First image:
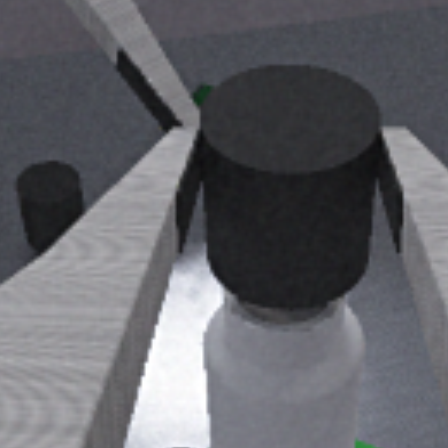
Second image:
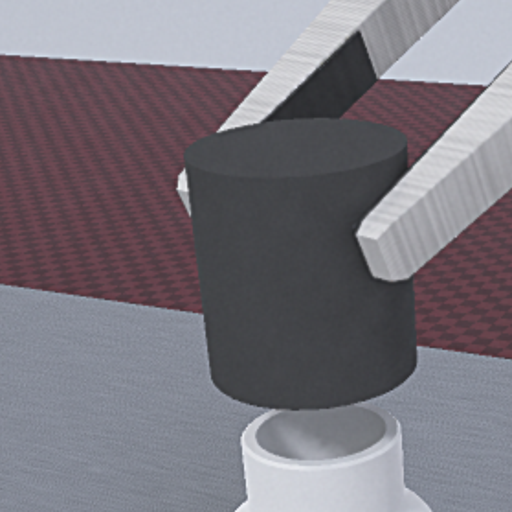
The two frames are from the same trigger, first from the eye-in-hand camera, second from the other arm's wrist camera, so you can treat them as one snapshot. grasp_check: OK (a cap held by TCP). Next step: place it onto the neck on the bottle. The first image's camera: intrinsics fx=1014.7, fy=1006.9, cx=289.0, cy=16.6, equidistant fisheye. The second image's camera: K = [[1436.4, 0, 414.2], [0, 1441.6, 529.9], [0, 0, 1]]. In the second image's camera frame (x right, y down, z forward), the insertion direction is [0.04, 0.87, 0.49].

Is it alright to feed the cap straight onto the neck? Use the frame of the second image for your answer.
Yes. It's lined up and straight, so guide it straight on.
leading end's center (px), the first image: (287, 251)
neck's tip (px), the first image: (284, 286)
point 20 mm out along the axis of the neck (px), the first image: (285, 208)
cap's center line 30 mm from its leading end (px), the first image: (290, 120)
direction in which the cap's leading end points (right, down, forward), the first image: [-0.01, 0.85, 0.52]
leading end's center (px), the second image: (314, 367)
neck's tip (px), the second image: (321, 430)
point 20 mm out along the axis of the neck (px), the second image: (309, 299)
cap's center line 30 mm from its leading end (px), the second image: (296, 155)
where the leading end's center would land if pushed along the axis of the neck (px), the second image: (319, 429)
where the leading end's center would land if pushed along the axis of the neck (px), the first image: (287, 287)
